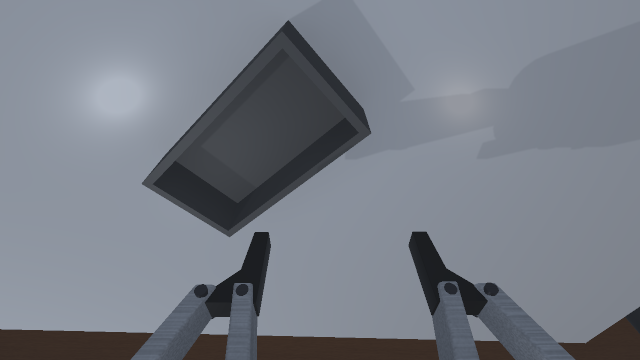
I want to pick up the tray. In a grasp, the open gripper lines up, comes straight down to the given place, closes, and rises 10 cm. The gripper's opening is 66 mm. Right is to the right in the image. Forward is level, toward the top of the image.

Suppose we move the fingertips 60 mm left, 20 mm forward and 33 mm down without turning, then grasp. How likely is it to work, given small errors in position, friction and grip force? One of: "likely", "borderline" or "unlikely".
unlikely

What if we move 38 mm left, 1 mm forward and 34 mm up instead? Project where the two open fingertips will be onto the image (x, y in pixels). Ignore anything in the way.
[153, 310] and [332, 309]

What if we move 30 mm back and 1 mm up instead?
[275, 278] and [399, 278]

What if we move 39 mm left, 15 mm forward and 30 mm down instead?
[200, 176] and [326, 175]
